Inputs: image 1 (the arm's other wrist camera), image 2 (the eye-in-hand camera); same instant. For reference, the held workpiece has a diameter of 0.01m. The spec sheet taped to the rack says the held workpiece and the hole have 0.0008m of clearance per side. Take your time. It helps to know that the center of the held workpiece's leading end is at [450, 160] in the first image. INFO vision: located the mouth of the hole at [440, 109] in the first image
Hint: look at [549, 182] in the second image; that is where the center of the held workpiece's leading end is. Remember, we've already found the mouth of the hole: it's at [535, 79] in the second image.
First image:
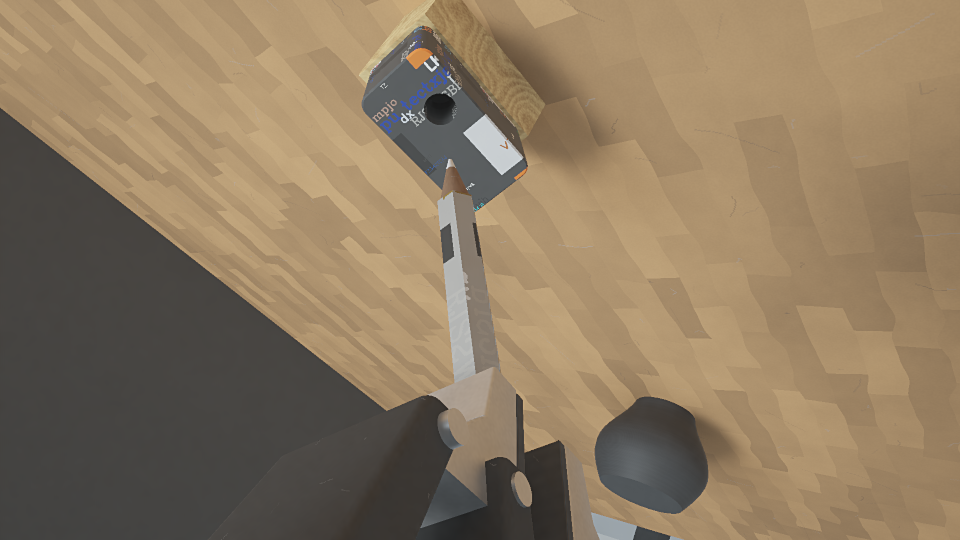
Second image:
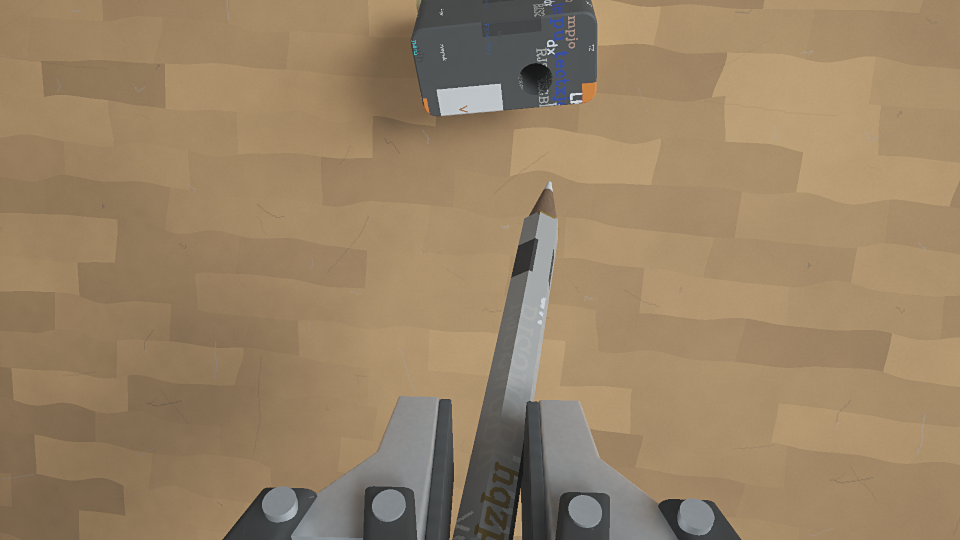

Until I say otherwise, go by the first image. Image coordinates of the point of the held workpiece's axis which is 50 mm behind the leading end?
[466, 286]

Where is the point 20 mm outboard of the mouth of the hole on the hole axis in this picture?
[440, 130]

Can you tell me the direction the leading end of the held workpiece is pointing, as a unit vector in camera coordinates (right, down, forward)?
[-0.11, -0.68, 0.72]

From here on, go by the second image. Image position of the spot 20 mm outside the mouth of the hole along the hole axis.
[537, 108]

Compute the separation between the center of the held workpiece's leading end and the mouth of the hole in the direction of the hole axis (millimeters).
54 mm

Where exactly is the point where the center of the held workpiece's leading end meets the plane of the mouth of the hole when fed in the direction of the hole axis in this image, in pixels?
[541, 92]

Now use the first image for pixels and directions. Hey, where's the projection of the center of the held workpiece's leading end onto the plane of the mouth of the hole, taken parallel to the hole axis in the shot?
[447, 96]

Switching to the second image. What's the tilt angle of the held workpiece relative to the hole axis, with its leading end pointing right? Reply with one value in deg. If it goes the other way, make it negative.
8.5

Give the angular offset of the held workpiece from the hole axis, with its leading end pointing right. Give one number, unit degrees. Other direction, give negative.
8.5

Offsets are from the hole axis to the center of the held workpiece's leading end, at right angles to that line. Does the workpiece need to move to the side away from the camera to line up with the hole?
No

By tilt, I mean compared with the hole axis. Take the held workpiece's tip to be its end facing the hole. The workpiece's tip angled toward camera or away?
away

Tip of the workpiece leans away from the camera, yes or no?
Yes
